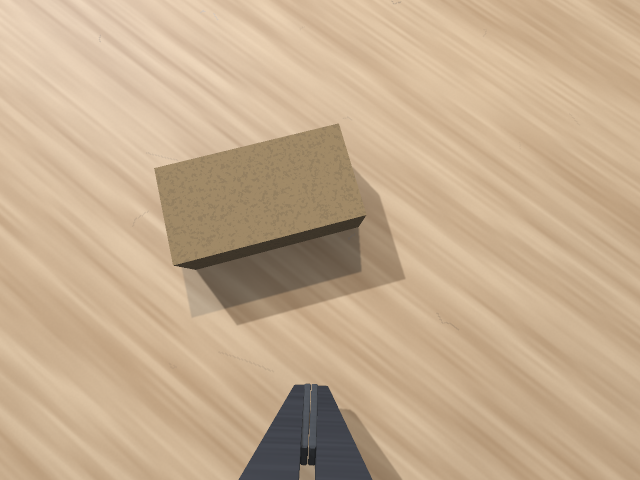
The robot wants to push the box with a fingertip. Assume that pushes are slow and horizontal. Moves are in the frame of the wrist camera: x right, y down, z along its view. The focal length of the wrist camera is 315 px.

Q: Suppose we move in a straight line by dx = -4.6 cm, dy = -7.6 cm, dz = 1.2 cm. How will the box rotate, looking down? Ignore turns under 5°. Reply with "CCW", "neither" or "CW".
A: CW
